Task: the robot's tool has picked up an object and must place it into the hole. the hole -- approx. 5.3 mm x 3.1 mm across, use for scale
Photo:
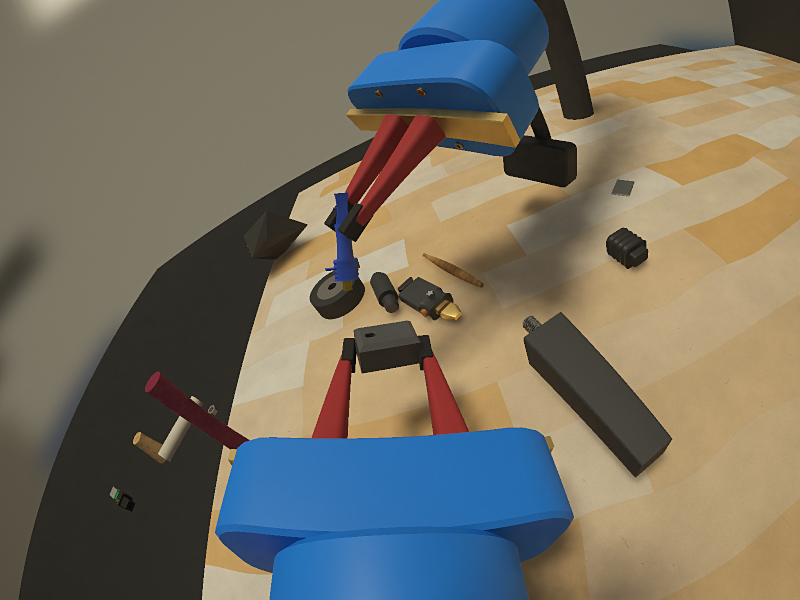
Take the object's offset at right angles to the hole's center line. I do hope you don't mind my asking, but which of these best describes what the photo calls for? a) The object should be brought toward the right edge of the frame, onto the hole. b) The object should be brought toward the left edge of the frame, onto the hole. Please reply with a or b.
a
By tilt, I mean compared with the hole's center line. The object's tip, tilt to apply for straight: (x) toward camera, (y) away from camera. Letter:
y
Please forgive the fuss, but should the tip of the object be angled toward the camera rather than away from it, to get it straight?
No
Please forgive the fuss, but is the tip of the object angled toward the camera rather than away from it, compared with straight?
Yes
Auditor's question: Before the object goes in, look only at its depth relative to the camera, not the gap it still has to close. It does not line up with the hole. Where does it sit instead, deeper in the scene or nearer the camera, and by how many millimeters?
Deeper in the scene, 26.5 mm
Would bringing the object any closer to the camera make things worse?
No
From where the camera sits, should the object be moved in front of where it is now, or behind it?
in front
